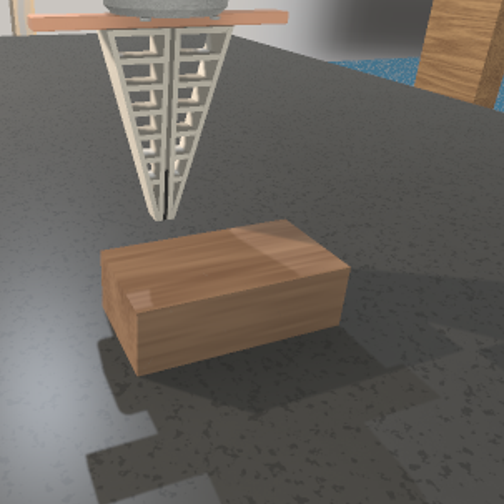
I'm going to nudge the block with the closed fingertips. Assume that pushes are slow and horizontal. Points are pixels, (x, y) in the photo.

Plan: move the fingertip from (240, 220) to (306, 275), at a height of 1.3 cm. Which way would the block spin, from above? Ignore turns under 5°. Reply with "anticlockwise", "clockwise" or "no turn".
clockwise
